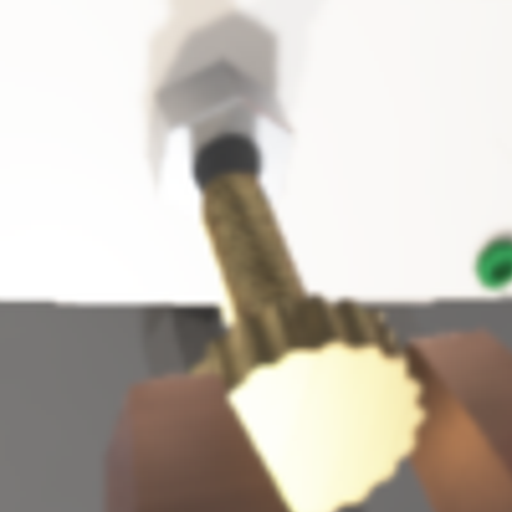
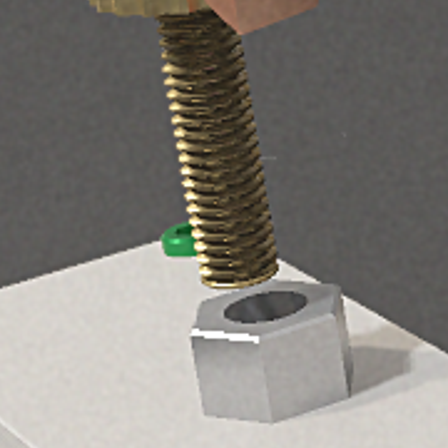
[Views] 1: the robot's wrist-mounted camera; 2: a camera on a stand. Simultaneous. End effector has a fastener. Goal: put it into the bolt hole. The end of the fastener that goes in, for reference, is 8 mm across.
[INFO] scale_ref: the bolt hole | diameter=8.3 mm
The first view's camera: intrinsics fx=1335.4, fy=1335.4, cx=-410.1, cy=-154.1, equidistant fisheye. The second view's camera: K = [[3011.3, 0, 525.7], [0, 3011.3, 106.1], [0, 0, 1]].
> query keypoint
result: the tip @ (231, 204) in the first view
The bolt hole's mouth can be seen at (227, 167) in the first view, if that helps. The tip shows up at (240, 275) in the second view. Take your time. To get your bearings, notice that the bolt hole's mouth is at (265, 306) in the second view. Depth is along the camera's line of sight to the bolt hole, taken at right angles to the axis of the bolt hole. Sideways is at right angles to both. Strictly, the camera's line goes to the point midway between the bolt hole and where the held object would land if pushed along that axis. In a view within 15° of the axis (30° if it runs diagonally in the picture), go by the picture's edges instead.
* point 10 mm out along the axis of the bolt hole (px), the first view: (246, 218)
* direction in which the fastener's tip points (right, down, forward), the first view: [0.22, -0.29, 0.93]
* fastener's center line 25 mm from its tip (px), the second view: (198, 29)
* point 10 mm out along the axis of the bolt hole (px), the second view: (249, 211)
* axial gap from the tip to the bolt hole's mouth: 3.9 mm
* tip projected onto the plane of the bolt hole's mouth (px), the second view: (246, 313)
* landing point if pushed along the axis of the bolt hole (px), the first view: (223, 184)

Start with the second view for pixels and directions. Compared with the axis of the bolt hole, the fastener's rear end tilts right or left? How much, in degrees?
0 deg

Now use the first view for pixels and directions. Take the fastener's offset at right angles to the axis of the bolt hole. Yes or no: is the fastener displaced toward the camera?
No

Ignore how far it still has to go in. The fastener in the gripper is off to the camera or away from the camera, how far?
Away from the camera, 1.8 mm.
